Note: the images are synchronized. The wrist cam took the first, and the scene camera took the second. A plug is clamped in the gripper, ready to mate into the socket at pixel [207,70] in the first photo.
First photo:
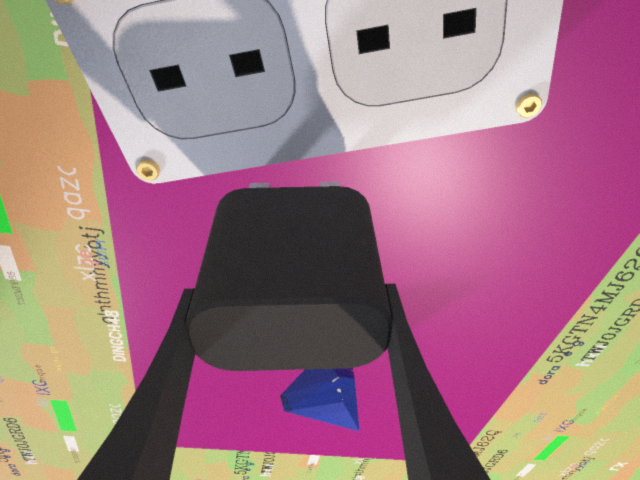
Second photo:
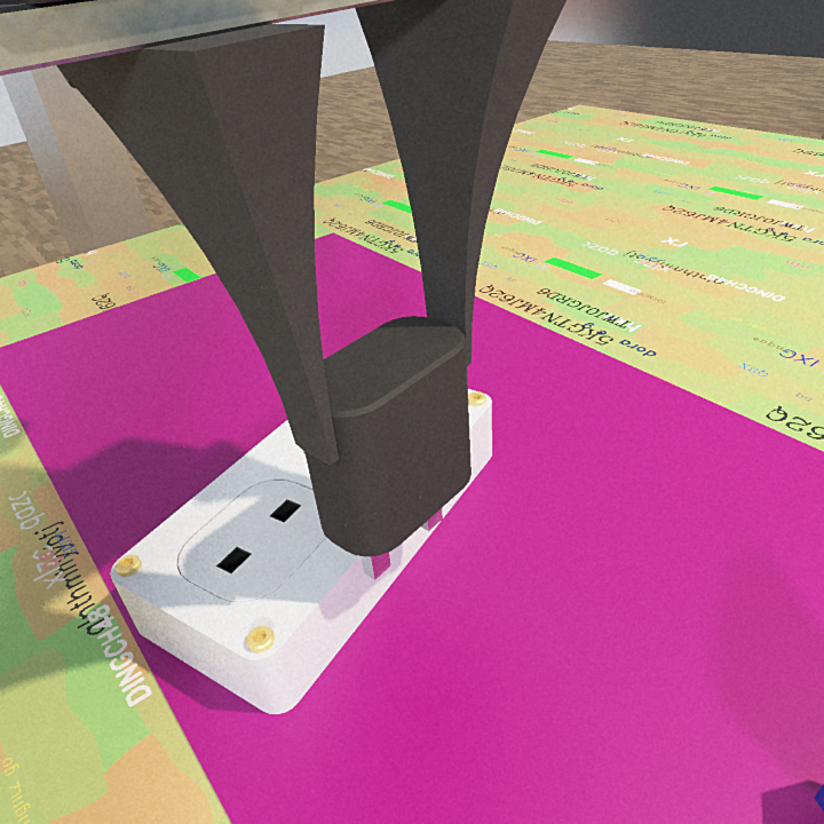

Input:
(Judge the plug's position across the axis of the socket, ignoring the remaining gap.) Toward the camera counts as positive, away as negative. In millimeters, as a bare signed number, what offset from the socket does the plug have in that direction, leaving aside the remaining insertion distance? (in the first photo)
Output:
-30

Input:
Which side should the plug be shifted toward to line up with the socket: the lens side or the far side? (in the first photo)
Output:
the lens side

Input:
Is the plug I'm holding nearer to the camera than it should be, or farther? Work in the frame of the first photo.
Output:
It's farther than it should be.

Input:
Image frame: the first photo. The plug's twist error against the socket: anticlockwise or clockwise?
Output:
The twist error is clockwise.

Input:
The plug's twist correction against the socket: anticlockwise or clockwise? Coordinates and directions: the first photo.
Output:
The twist correction is anticlockwise.

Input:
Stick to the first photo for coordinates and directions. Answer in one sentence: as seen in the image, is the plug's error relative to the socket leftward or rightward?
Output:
Its error is rightward.

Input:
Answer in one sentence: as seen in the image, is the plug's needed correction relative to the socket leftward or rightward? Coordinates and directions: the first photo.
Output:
Its needed correction is leftward.
